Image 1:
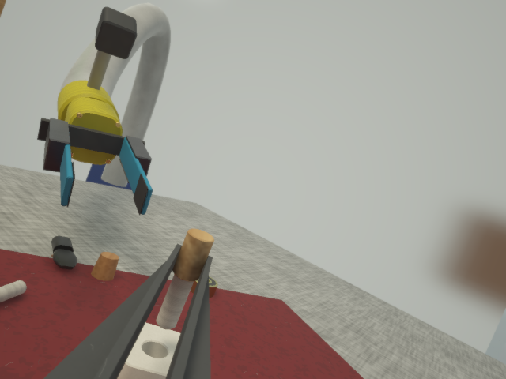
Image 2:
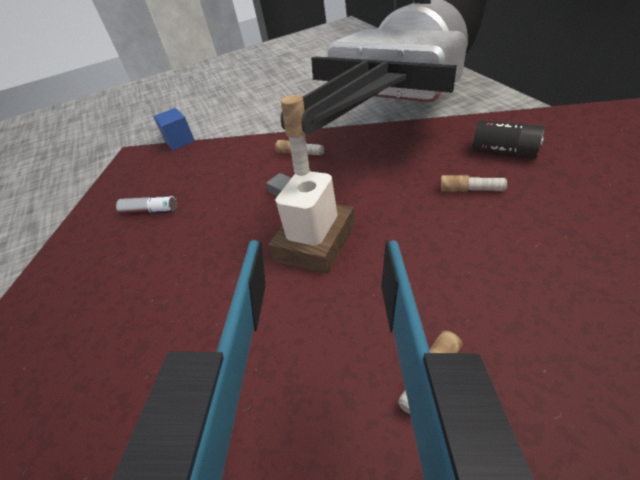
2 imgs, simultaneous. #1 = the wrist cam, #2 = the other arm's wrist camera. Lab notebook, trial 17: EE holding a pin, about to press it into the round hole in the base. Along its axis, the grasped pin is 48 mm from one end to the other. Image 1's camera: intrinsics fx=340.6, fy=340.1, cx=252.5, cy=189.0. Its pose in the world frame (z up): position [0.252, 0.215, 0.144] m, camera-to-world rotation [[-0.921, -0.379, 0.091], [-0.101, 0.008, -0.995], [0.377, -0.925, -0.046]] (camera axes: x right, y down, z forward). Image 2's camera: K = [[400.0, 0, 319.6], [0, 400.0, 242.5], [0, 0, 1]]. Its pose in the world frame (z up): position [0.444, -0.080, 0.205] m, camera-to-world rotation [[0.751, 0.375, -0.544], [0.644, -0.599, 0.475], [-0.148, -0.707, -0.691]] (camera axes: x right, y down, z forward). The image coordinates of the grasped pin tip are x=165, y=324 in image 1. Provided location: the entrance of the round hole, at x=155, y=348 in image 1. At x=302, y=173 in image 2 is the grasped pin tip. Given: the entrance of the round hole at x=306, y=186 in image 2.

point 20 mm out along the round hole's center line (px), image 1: x=171, y=309
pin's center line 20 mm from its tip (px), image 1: x=180, y=287
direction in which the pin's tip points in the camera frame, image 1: [-0.38, 0.91, 0.15]
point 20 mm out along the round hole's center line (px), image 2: x=301, y=160
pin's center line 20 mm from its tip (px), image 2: x=298, y=144
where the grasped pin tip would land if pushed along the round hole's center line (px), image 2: x=305, y=187
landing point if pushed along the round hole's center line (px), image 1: x=156, y=346
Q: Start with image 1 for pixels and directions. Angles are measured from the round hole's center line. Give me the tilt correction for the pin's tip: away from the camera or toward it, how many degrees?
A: Toward the camera, 6°
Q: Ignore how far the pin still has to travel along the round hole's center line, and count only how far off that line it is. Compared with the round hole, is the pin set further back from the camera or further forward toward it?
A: Further back
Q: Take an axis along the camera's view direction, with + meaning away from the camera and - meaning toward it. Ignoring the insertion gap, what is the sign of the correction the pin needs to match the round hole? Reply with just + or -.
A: -
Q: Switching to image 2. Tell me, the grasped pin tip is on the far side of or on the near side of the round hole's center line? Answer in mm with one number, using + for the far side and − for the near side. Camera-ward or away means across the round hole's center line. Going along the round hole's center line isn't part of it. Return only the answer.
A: -1.3
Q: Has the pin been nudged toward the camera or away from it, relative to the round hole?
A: Toward it
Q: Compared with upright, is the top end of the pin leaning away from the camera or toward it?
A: away
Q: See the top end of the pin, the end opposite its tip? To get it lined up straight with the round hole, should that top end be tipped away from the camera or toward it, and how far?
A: Toward the camera, 5 degrees.
